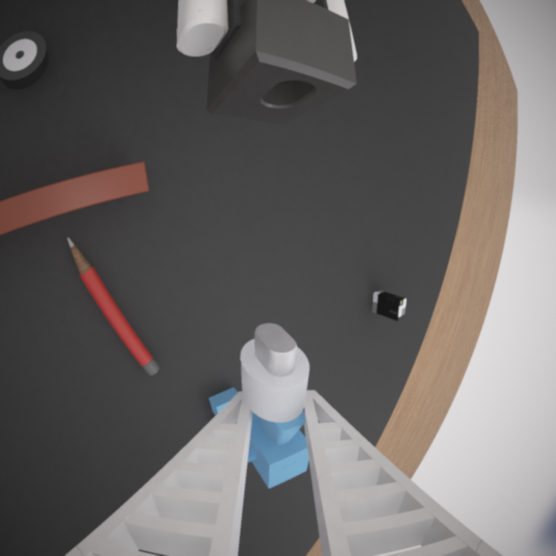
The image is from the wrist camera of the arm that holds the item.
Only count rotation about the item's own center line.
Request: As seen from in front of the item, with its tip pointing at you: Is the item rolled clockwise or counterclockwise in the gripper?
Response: counterclockwise
